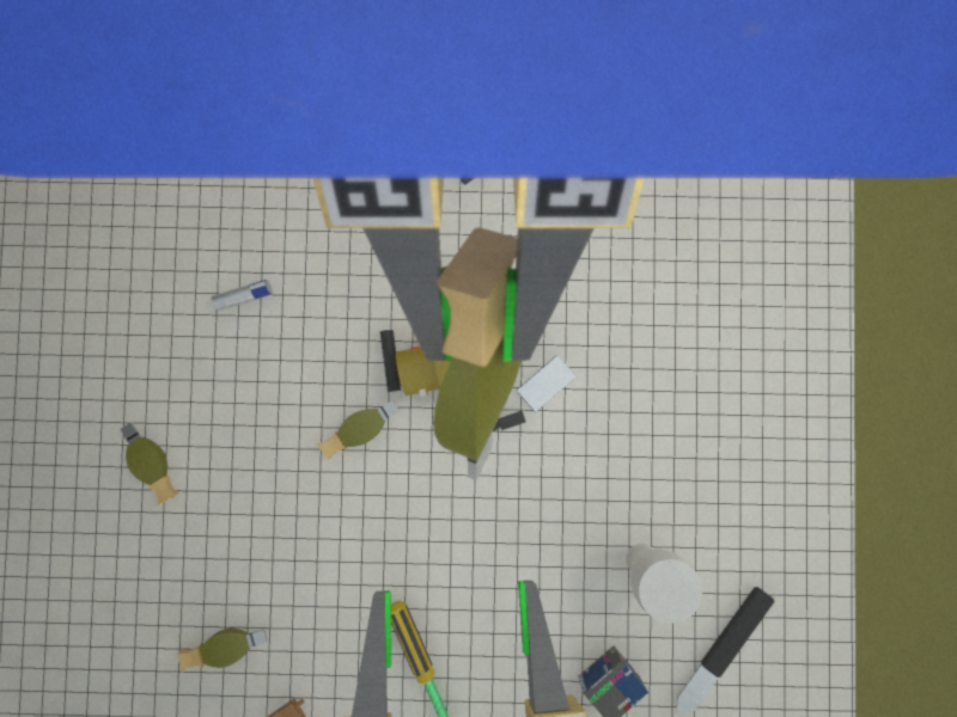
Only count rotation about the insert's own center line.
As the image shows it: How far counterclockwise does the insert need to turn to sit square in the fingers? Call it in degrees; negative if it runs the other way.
24
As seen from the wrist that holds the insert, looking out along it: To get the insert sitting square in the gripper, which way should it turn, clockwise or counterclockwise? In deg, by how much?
24° counterclockwise
